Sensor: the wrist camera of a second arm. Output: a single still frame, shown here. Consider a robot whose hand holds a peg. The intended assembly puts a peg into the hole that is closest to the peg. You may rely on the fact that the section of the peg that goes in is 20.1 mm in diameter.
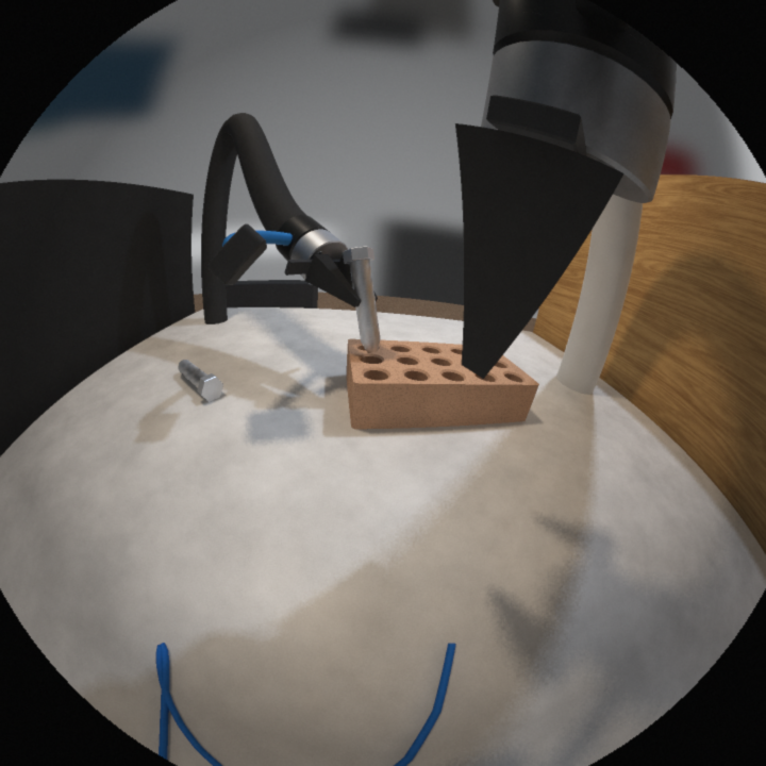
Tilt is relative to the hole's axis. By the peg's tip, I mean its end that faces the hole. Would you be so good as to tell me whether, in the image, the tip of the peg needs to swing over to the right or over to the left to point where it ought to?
It needs to swing 13° over to the left.
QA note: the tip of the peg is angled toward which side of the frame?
Right
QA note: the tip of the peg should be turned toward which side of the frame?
Left
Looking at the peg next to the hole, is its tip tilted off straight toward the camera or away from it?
Its tip is tilted off toward the camera.
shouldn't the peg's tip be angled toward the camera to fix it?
no
